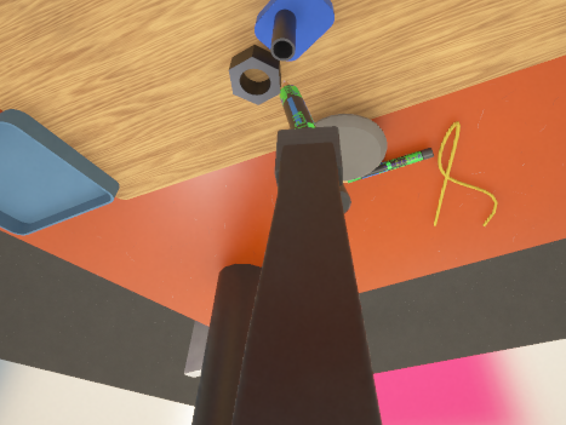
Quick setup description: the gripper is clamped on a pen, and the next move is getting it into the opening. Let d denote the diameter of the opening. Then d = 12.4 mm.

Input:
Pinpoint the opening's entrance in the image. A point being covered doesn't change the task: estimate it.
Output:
(282, 49)
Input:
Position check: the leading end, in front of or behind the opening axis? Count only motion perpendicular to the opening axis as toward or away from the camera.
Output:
Behind
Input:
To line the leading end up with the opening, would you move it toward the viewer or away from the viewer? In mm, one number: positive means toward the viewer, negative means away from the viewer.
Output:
2
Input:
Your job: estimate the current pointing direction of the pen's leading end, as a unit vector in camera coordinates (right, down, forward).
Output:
[-0.21, -0.51, 0.83]
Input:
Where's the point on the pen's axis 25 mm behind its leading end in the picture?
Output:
(290, 97)
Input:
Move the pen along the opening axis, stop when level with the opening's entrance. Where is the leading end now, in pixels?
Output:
(286, 53)
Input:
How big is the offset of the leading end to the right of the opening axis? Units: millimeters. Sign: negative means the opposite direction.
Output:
2
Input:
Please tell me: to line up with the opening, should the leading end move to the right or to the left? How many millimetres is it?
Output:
2 mm left
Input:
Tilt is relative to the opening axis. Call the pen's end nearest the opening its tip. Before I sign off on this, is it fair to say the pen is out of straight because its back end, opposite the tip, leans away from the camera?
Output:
No
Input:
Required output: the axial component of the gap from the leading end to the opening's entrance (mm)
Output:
32
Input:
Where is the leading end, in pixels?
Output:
(284, 81)
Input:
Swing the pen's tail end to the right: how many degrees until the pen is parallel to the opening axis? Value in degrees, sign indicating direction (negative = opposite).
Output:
-9
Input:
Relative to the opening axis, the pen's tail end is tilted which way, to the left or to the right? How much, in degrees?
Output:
9 deg right
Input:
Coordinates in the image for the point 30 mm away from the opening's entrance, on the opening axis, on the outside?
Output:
(280, 75)
